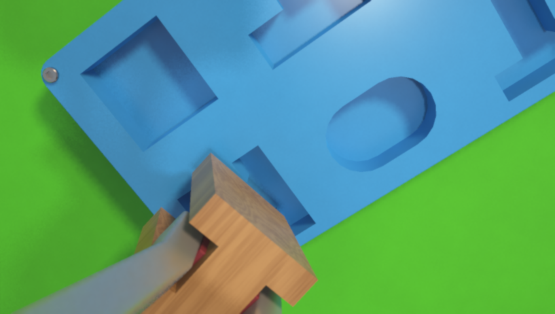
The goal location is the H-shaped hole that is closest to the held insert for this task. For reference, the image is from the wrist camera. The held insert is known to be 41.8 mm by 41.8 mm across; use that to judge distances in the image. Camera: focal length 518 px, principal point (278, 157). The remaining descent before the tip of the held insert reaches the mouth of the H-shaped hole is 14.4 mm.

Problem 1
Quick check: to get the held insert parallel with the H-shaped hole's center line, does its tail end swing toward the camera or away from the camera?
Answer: away
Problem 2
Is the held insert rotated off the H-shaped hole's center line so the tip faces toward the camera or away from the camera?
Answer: away
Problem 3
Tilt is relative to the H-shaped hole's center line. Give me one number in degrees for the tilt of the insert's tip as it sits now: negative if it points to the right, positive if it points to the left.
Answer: +7.9°
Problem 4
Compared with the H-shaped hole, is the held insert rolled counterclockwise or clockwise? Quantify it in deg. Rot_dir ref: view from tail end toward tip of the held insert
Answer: 11.4° counterclockwise
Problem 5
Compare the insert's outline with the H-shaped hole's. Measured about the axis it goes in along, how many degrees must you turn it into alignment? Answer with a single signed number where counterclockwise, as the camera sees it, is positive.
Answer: -11.4 degrees
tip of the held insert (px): (214, 221)
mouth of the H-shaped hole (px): (246, 211)
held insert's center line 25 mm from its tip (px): (216, 242)
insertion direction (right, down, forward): [0.03, -0.31, 0.95]
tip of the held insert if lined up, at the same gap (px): (243, 225)
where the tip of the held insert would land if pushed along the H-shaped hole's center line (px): (219, 207)
